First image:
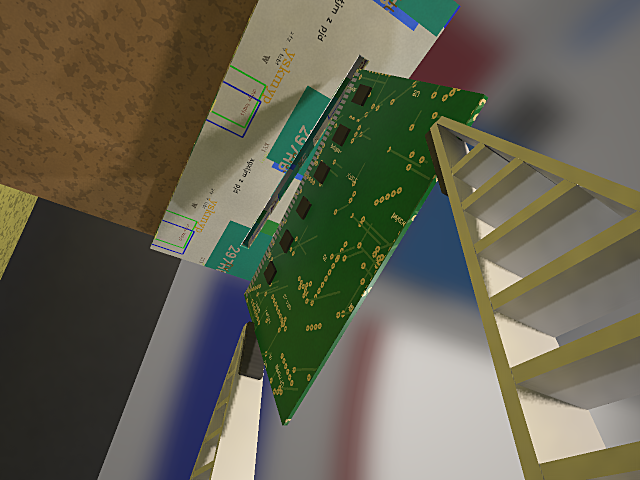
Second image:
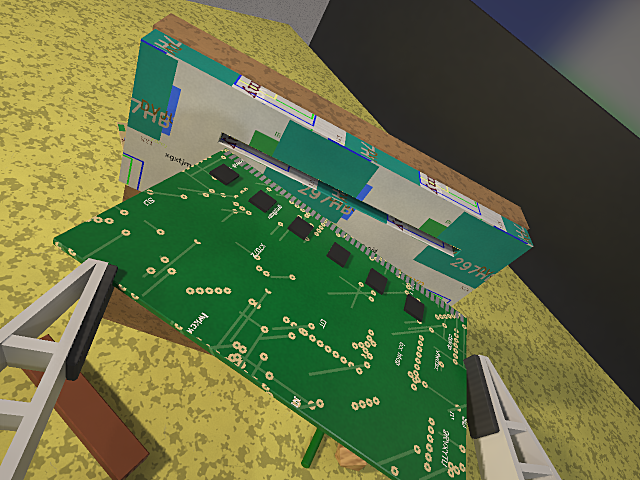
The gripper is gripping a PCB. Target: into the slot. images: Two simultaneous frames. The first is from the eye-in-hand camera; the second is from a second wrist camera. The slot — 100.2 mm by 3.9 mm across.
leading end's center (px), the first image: (296, 192)
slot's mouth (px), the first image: (294, 168)
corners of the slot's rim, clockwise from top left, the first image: (358, 56), (367, 62), (248, 247), (241, 245)
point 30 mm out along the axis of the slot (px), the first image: (298, 210)
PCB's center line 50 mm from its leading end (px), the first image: (348, 256)
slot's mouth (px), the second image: (349, 200)
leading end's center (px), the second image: (345, 234)
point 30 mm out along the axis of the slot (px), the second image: (343, 259)
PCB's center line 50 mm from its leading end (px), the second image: (287, 335)
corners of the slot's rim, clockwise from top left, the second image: (223, 133), (459, 250), (452, 255), (220, 142)
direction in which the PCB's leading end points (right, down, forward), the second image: [0.32, -0.47, 0.82]
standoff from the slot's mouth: 18.6 mm
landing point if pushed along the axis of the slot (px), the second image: (348, 200)
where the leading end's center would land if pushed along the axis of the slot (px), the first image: (294, 167)
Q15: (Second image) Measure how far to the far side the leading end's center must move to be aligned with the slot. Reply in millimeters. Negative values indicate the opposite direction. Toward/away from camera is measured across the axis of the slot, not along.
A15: 0.1
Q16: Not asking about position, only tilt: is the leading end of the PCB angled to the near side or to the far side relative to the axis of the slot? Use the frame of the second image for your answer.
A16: far side
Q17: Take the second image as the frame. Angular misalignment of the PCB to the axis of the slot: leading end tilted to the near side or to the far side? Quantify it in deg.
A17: far side, 13°
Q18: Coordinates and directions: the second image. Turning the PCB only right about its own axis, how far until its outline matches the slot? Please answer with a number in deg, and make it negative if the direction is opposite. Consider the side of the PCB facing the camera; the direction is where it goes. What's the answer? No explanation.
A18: 0
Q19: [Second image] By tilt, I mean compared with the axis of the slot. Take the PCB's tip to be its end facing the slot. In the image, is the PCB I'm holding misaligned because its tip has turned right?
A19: Yes
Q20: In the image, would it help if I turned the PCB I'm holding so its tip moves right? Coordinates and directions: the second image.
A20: No
